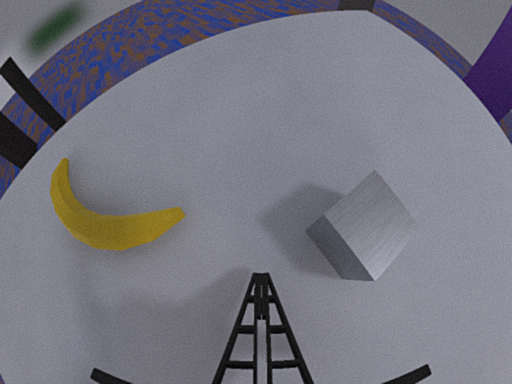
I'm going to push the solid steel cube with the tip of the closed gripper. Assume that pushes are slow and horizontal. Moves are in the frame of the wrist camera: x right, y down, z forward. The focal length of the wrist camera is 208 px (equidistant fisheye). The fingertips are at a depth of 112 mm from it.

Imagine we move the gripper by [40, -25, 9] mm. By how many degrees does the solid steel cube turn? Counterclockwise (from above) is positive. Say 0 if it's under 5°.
-13
